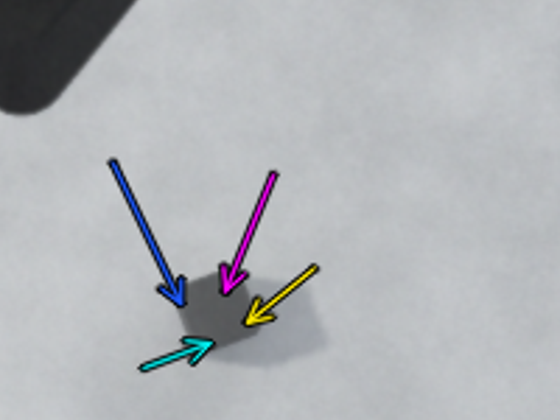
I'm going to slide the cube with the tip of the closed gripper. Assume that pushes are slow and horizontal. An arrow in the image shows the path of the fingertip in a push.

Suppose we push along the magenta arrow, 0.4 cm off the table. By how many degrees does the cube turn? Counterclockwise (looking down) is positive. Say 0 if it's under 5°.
0
